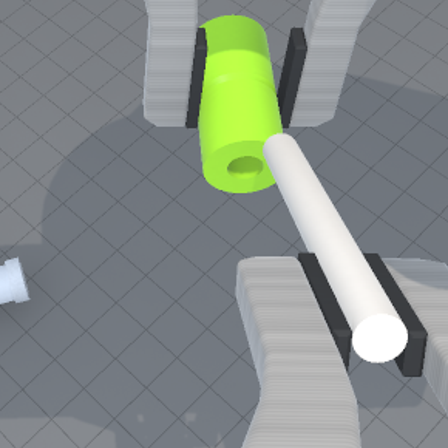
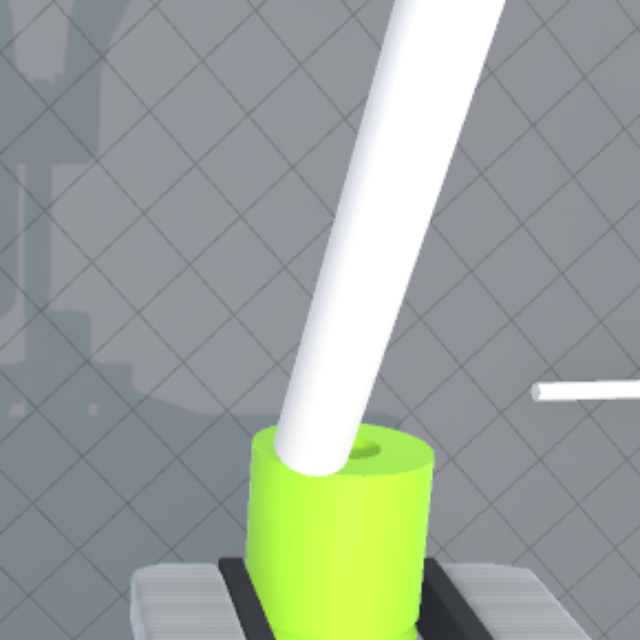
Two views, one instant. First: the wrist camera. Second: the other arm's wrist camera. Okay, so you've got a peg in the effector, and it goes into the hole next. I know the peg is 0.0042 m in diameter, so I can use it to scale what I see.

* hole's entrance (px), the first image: (245, 167)
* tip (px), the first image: (280, 149)
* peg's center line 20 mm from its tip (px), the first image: (312, 211)
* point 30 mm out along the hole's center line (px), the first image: (274, 383)
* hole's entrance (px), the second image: (341, 446)
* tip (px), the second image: (311, 447)
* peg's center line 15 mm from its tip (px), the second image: (372, 249)
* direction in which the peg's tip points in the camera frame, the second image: [-0.02, 0.66, 0.75]
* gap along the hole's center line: 2 mm
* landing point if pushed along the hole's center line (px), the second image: (309, 478)
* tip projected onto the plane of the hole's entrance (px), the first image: (278, 137)
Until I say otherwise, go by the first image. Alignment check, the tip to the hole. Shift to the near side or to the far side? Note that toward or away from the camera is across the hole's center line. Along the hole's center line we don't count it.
far side
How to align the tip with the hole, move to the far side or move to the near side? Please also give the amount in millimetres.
far side, 5 mm
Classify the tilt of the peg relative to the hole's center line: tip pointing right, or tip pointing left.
left
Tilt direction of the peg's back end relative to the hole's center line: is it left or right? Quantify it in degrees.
right, 5.6 deg
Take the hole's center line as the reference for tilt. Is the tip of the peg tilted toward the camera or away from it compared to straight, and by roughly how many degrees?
Away from the camera, 31.3°
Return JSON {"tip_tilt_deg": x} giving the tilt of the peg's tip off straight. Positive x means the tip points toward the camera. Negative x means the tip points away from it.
{"tip_tilt_deg": -31.3}
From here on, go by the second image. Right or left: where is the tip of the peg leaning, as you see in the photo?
left
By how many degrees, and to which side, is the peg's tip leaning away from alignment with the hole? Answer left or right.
8.9 degrees, left
